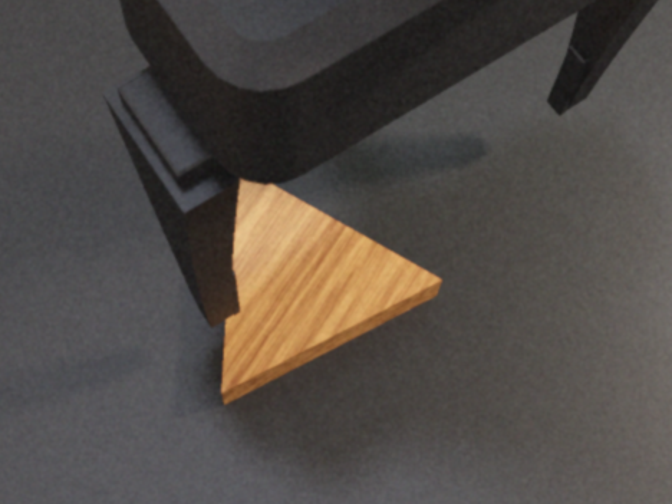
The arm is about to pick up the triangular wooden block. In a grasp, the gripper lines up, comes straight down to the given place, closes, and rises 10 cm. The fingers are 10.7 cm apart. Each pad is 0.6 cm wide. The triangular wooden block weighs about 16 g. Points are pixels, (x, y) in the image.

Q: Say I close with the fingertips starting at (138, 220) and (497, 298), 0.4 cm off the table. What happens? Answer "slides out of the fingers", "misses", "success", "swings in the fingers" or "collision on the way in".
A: success
